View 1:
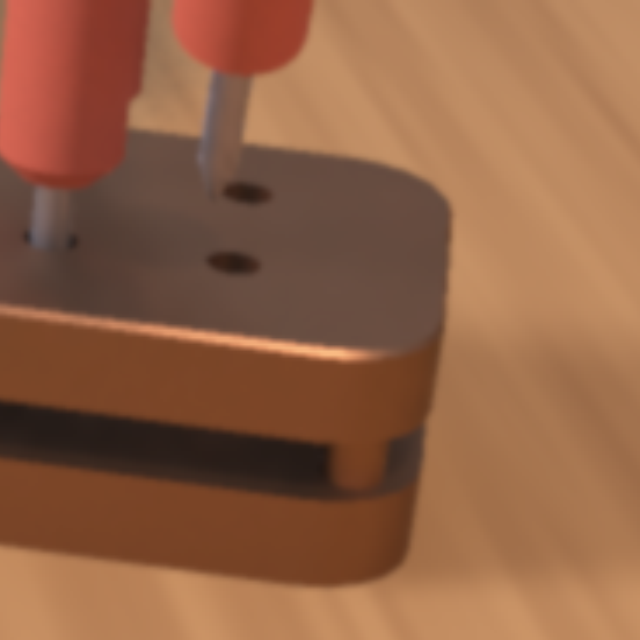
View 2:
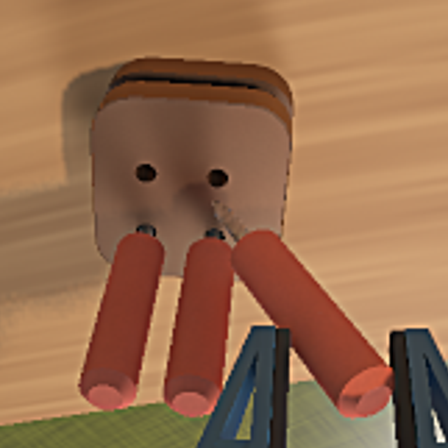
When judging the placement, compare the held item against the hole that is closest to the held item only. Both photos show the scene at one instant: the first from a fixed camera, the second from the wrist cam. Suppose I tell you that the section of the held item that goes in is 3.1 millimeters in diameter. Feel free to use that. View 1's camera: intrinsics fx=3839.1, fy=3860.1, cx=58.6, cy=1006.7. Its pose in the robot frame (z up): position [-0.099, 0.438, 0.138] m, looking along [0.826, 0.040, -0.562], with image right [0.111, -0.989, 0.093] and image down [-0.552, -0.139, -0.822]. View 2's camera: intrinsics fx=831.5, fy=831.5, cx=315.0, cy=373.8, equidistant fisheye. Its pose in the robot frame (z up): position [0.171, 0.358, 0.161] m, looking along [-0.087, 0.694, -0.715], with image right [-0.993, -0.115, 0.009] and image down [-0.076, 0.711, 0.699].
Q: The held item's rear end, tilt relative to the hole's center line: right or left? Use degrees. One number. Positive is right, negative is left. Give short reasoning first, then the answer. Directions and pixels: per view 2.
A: Tip at (213, 200)
50 mm back along its center line: (340, 359)
If it were straight, that would be at (185, 383)
The difference has a component of 151.5 px right
At about 6.64 px/mm, that's 151.5 / 6.64 = 22.8 mm
Its rear end leans asin(22.8 / 50) = 27° that way, so its tip points left
So: 27

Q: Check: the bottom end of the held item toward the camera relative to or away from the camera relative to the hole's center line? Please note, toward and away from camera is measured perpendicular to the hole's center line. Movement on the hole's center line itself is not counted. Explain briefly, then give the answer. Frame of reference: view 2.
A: View 2: tip at (213, 200), hole at (217, 178)
View 1: tip at (212, 199), hole at (233, 263)
Let g be the gap along the axis, d the offset away from view 2's camera, and s the offset to the right in view 2
s ≈ 0.0 mm
In view 2 it looks 4.4 mm out along the axis: 0.52 g + 0.85 d = 4.4
In view 1 it looks 4.5 mm out along the axis: 0.92 g + 0.05 d - 0.39 s = 4.5
Solving: g = 4.8 mm, d = 2.3 mm
So: Away
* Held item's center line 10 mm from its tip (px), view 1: (226, 111)
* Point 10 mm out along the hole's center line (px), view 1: (249, 140)
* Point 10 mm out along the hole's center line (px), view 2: (212, 205)
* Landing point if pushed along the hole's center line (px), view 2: (215, 187)
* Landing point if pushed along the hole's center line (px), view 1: (205, 258)
